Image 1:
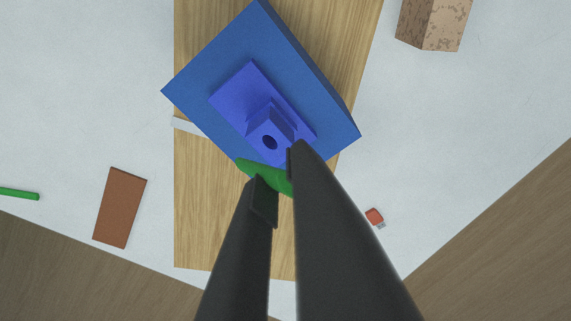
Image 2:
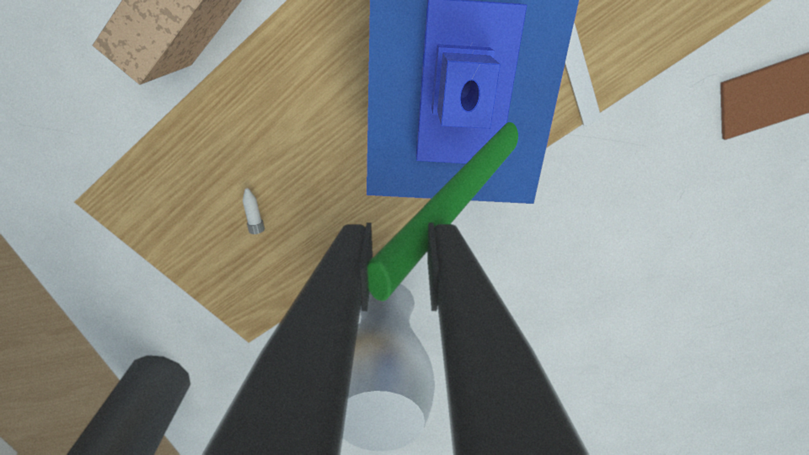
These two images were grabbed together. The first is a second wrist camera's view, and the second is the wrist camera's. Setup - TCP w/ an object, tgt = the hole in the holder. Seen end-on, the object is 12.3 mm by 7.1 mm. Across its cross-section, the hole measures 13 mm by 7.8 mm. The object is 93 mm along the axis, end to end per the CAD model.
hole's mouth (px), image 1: (269, 142)
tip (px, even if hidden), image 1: (243, 165)
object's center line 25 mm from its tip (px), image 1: (251, 168)
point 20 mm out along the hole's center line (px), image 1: (268, 156)
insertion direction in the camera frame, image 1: [0.00, -0.48, 0.88]
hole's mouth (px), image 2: (469, 96)
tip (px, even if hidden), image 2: (509, 137)
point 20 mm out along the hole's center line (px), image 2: (476, 107)
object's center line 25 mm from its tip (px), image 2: (485, 163)
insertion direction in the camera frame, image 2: [0.00, -0.48, 0.88]
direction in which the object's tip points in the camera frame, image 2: [0.50, -0.50, 0.71]
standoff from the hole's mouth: 28.5 mm
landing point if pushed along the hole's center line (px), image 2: (495, 117)
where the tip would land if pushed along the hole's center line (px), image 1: (248, 144)
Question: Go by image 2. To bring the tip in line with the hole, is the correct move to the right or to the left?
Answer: left
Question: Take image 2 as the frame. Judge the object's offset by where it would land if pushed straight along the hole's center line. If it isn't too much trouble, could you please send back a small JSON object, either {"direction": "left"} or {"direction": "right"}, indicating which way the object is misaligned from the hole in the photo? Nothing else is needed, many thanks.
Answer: {"direction": "right"}
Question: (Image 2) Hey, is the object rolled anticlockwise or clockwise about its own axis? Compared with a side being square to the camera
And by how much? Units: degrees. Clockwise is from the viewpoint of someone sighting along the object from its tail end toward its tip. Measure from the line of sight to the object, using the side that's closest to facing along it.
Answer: anticlockwise, 34°
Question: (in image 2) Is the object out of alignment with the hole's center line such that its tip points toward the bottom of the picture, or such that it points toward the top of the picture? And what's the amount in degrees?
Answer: up, 6°
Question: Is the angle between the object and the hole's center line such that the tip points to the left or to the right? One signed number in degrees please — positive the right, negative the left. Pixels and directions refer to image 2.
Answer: 30
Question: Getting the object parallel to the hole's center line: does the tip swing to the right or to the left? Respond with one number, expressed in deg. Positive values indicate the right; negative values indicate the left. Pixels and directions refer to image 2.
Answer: -30
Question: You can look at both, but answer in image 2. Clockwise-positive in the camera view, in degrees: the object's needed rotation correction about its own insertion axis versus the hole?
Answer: 3°
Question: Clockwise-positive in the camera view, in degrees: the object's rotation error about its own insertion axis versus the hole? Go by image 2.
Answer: -3°
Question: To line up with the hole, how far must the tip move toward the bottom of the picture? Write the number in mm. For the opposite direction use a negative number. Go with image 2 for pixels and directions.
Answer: -9.1
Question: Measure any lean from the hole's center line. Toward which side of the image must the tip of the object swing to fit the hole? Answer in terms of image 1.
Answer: Right
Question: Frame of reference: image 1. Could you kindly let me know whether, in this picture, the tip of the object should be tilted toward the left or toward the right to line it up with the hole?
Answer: The tip should be tilted toward the right.
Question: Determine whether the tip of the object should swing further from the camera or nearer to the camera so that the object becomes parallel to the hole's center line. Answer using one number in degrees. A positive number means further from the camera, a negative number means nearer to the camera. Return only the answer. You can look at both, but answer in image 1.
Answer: -28
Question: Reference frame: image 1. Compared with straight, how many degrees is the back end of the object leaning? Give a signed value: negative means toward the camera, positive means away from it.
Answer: -28°
